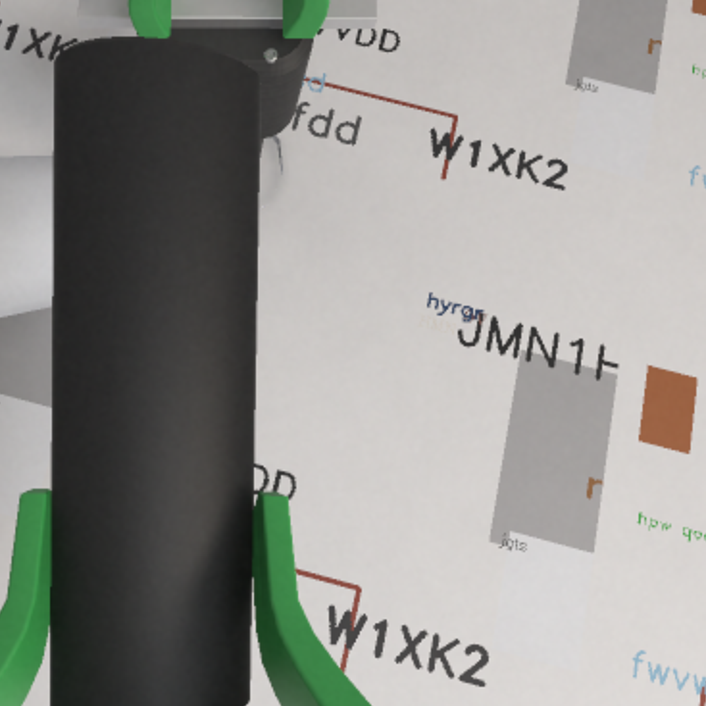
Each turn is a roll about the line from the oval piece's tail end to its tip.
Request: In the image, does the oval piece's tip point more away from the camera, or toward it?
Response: away
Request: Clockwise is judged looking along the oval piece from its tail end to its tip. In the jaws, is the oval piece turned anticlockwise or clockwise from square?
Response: clockwise
